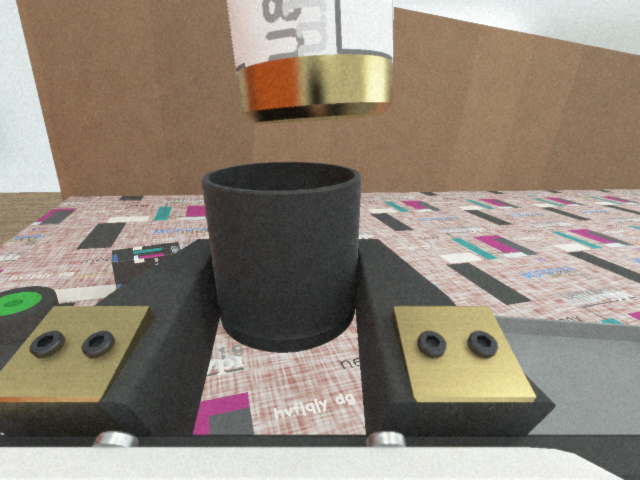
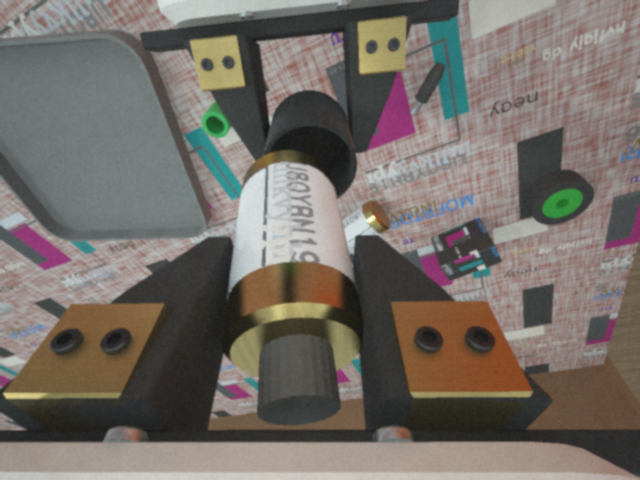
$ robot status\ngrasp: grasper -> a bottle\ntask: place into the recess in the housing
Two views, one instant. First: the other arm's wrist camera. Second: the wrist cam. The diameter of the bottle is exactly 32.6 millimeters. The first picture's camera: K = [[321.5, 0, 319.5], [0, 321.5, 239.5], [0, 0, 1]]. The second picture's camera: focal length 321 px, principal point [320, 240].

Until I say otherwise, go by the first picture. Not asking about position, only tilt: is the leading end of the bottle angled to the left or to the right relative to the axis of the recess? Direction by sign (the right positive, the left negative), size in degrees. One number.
4
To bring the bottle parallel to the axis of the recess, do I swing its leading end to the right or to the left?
left
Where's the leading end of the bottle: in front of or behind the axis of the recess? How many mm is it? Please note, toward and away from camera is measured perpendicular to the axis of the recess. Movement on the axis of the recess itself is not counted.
0.2 mm behind
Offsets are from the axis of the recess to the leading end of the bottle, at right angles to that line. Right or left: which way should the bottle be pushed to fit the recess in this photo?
It should be pushed to the left.
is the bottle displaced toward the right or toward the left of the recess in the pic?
toward the right
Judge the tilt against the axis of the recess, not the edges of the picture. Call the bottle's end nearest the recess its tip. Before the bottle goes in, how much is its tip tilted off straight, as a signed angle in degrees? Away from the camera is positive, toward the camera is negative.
-3°
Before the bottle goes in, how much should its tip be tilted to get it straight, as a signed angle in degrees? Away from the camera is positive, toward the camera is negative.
+3°
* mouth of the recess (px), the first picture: [283, 173]
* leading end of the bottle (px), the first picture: [317, 119]
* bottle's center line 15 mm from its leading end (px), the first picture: [312, 42]
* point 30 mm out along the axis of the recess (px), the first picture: [276, 23]
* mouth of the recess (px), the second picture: [310, 168]
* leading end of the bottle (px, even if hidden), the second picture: [288, 188]
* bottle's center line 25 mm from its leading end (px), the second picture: [290, 235]
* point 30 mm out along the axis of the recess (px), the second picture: [310, 214]
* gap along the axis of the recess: 11.9 mm
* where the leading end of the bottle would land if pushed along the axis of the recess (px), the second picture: [289, 172]
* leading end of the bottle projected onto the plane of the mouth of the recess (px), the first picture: [317, 173]
